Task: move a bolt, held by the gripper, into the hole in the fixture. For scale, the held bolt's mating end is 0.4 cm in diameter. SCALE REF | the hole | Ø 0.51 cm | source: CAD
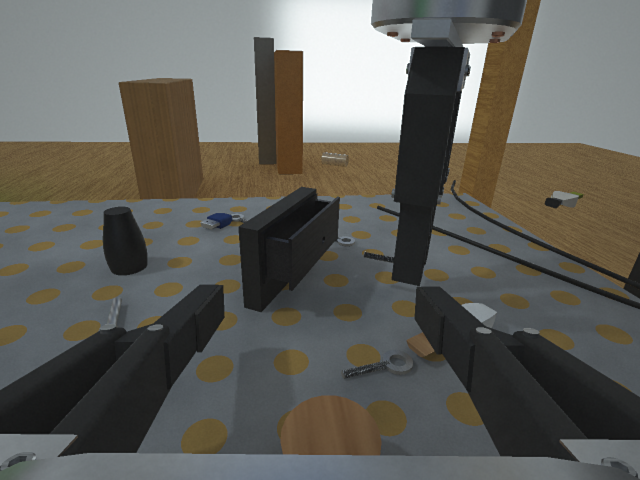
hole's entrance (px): [323, 239]
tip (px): [364, 254]
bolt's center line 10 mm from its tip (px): [379, 257]
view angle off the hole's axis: 71.9 degrees
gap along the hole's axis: 27.8 mm
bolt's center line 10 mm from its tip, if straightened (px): [379, 257]
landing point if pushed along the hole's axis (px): [323, 246]

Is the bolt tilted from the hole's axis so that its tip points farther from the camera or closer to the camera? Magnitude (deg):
Hard to tell from this view: probably between 7.0 degrees closer and 21.0 degrees farther. I'd look again from closer, or from another side.

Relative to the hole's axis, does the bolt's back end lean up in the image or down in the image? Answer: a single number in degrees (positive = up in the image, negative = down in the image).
0.0
